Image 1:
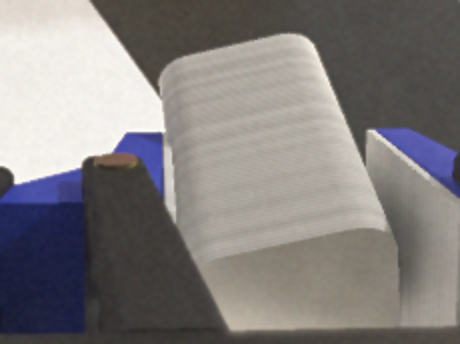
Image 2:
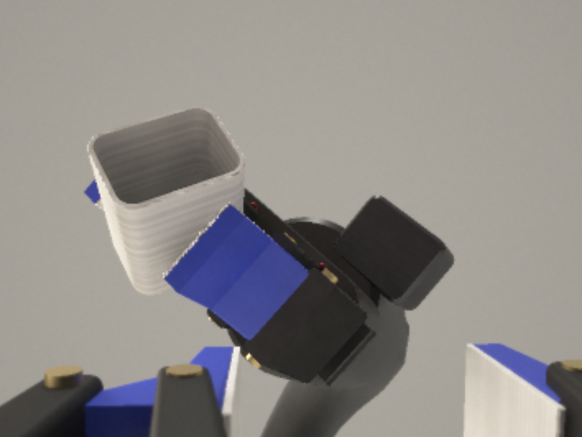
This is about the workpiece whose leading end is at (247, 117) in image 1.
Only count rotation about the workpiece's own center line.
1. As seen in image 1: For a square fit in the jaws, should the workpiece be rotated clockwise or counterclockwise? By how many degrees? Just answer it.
13° clockwise
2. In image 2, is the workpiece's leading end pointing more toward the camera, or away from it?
toward
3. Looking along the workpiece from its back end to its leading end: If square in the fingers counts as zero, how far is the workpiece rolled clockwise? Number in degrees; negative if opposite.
-13
